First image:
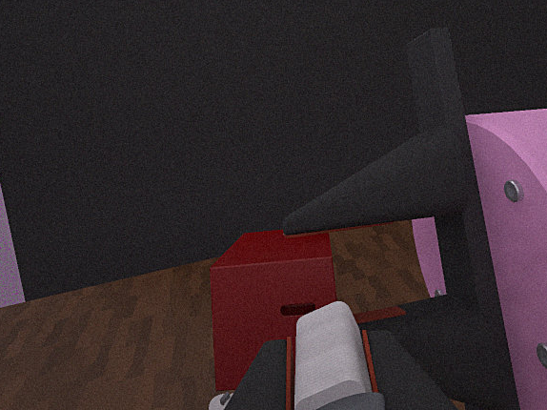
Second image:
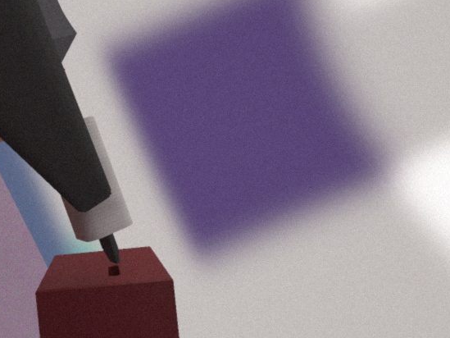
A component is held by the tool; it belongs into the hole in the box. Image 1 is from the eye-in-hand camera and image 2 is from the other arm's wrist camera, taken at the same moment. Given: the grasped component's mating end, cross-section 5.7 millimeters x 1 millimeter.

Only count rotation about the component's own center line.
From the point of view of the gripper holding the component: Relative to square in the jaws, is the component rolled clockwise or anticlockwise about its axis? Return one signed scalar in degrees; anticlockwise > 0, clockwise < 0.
19

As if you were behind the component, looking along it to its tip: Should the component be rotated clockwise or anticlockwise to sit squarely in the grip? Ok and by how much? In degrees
19° clockwise
